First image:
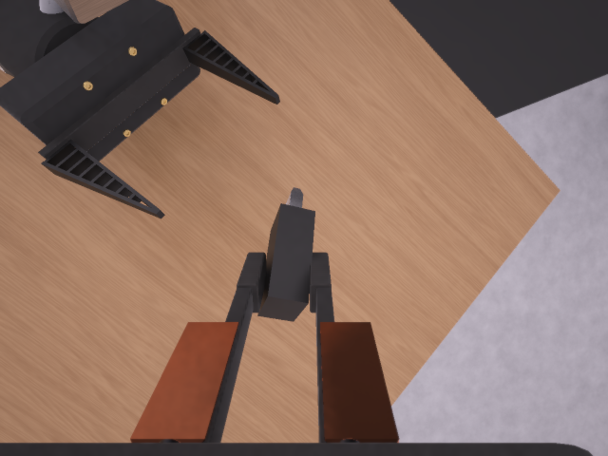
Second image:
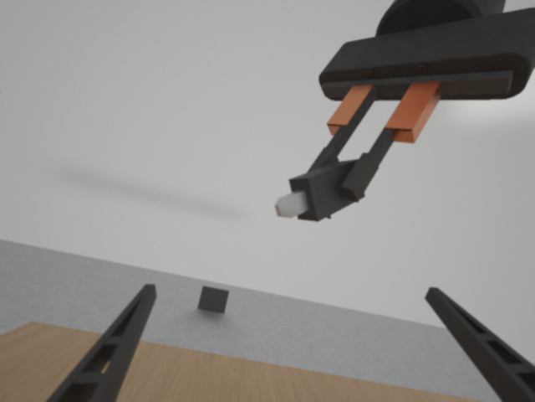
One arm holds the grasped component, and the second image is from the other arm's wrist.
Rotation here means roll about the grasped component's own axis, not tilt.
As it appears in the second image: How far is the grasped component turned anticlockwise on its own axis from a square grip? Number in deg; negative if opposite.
16
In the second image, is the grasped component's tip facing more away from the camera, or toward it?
toward
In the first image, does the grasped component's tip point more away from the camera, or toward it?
away
